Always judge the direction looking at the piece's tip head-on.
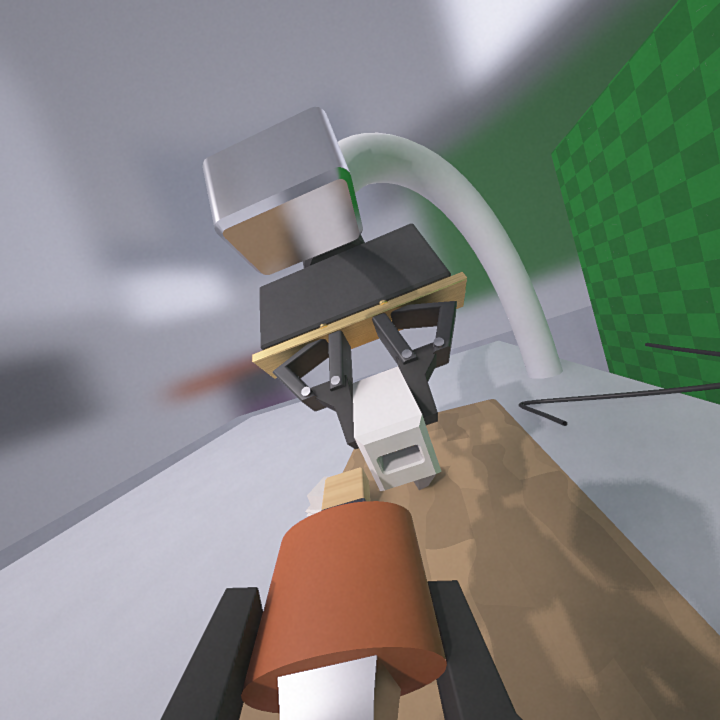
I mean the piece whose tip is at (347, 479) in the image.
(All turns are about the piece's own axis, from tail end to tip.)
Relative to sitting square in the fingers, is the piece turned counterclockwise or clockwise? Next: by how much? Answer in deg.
20° clockwise
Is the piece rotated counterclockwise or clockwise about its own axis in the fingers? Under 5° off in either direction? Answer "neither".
clockwise
